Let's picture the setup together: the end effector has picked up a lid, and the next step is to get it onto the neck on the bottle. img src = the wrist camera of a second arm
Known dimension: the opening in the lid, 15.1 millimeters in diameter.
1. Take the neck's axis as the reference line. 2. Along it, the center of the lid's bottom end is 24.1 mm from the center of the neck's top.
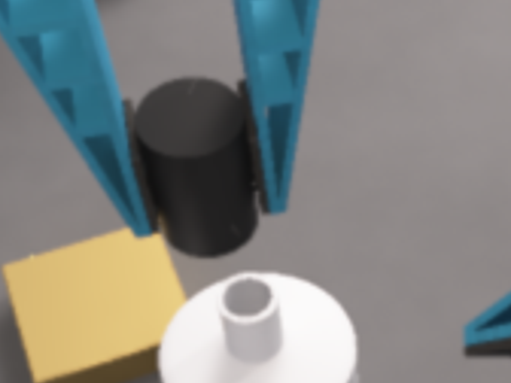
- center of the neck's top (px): (247, 297)
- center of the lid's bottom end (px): (210, 220)
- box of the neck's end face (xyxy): [215, 273, 278, 322]
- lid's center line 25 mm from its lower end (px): (192, 129)
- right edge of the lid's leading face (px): (258, 212)
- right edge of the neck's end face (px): (278, 291)
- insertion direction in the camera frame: [0.02, 0.52, 0.86]
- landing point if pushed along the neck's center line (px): (226, 295)
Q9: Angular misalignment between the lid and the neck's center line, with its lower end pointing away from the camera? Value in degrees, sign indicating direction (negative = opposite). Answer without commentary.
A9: +2
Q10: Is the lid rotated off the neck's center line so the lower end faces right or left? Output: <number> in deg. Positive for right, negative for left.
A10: -1
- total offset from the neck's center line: 4.7 mm
